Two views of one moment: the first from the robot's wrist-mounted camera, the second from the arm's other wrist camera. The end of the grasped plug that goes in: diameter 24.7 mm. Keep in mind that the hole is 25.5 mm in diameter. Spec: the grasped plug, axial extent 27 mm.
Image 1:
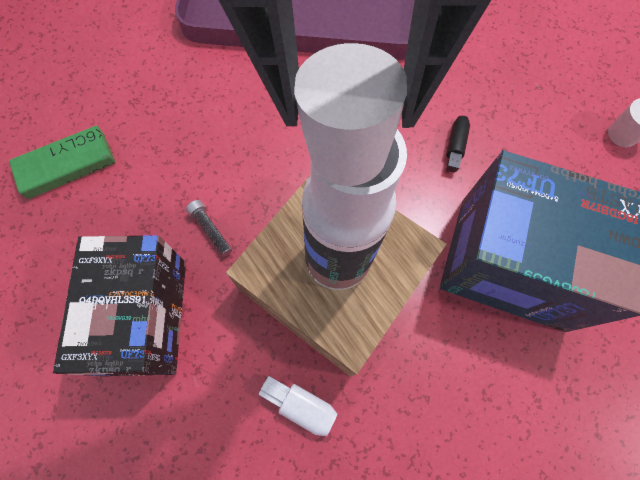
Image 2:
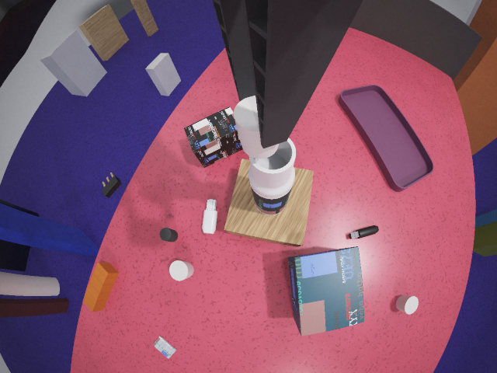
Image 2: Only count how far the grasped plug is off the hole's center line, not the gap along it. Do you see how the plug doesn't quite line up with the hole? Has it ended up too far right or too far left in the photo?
It's ended up too far left.

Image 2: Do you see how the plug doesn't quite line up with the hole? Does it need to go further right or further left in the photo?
It needs to go further right.

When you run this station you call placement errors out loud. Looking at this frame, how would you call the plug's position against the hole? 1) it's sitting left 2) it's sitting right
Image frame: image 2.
1

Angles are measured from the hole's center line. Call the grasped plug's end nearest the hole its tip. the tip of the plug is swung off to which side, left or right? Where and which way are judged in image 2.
left

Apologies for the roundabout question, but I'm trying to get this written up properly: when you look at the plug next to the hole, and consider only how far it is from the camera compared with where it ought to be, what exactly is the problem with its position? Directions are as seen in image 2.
It's too far from the camera

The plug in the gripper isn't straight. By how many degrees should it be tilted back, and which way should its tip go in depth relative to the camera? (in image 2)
5°, tip away from the camera
